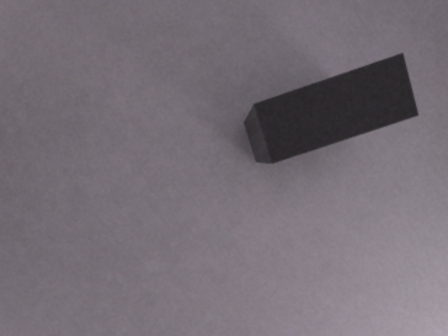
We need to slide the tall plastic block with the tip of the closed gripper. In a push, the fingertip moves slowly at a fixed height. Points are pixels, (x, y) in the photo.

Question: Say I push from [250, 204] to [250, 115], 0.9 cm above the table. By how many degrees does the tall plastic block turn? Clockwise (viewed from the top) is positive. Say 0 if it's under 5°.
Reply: 41
